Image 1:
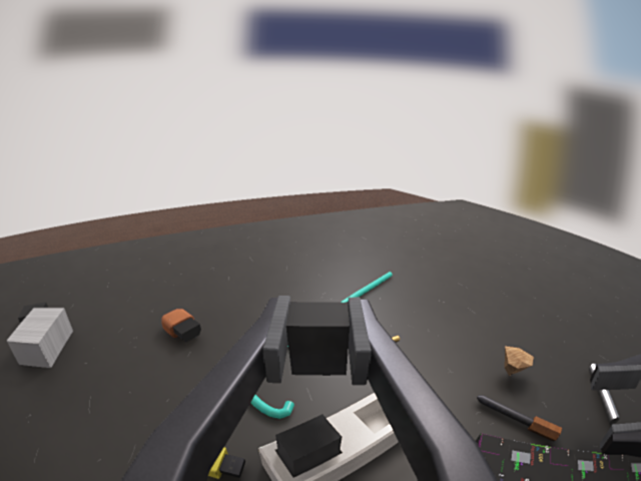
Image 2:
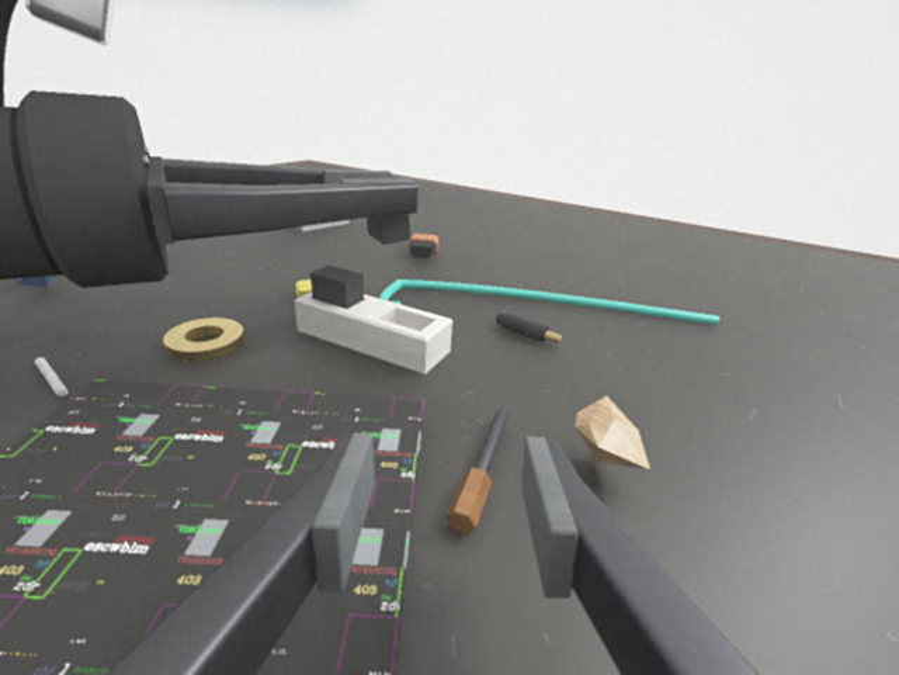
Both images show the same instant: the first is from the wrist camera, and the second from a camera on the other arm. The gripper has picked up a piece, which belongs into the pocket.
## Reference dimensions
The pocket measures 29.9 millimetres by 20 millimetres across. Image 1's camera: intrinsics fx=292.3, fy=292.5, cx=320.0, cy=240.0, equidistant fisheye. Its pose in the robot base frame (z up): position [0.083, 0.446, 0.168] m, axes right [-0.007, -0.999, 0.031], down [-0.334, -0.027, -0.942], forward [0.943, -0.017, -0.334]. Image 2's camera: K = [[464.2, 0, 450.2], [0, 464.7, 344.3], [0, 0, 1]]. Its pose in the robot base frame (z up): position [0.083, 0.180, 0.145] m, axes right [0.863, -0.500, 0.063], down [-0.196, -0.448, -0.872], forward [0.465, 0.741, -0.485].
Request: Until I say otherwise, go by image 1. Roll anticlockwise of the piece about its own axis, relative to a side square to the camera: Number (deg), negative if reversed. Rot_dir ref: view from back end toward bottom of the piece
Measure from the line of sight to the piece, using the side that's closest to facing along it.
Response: -2.3
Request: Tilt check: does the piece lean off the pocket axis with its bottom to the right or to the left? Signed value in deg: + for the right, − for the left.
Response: +1.5
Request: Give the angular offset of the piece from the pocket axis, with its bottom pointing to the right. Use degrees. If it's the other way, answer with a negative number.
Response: +1.5
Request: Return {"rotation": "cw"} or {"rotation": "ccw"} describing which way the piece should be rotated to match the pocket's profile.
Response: {"rotation": "ccw"}
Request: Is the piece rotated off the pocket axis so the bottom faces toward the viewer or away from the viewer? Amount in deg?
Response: Away, 5.5°
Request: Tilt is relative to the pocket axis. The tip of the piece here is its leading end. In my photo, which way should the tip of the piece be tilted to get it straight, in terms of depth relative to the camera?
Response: Toward the camera
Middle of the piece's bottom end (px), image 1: [319, 362]
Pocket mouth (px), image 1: [382, 411]
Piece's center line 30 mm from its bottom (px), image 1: [318, 319]
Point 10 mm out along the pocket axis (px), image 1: [385, 401]
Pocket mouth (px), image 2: [407, 318]
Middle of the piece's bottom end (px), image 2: [389, 237]
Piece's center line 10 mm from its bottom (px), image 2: [387, 221]
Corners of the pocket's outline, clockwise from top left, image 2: [376, 318], [395, 307], [437, 319], [420, 331]
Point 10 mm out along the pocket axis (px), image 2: [407, 303]
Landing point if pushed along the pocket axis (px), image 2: [389, 293]
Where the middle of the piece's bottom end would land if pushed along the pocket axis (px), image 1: [317, 406]
